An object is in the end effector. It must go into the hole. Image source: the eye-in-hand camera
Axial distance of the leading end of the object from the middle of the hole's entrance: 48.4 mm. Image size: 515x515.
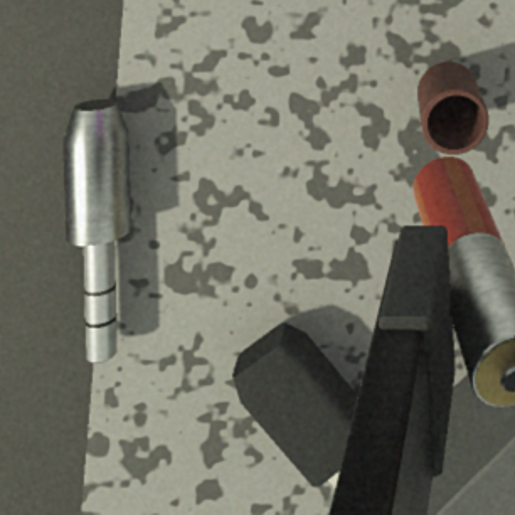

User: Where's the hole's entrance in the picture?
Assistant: (455,122)

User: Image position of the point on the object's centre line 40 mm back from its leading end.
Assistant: (504,350)

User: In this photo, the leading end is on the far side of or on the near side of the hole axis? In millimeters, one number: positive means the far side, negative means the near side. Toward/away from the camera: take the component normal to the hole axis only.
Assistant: -6.9

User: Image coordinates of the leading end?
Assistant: (443,183)

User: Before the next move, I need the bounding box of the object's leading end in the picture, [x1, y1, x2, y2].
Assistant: [413, 156, 472, 210]

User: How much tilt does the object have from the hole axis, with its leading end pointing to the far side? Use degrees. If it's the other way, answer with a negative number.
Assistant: -11

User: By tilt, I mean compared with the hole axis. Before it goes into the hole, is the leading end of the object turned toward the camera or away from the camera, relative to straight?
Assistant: toward

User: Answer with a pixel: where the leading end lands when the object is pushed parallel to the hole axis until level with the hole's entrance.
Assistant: (428,98)

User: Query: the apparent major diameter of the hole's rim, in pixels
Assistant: 57 px

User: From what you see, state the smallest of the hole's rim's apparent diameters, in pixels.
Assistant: 53 px

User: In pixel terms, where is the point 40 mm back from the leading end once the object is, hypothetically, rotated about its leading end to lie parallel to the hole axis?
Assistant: (465,307)
